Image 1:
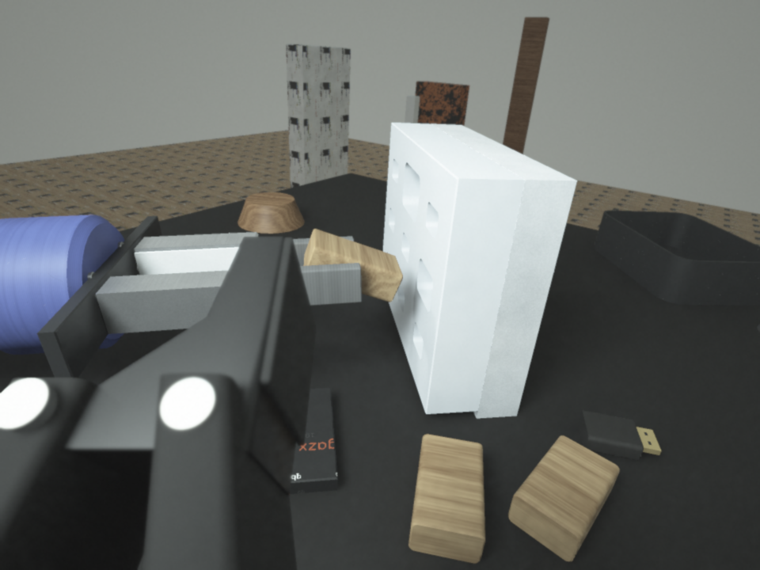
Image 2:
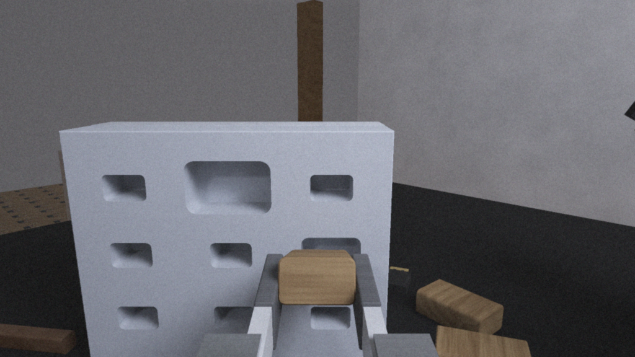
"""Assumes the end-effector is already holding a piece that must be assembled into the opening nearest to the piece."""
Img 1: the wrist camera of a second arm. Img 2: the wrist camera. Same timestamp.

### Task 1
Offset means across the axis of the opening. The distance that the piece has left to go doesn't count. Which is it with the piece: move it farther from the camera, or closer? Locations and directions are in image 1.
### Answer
Move it closer to the camera, 5.0 mm.

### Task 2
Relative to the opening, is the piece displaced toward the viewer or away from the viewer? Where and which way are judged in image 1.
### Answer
Away from the viewer

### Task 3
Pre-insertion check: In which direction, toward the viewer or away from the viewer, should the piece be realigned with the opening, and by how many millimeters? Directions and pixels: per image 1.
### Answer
Toward the viewer, 5.0 mm

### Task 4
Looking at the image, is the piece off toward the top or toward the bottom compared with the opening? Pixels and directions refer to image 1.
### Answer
It's off toward the top of the image.

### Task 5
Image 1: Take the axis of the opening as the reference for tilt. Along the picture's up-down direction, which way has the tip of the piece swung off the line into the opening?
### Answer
Downward

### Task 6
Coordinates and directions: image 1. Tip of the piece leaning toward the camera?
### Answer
No
